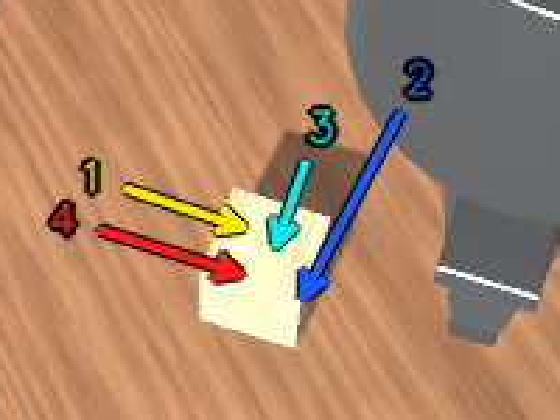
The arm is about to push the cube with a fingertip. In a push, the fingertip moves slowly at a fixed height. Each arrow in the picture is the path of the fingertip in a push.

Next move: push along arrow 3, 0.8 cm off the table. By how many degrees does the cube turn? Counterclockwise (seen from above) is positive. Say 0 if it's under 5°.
0
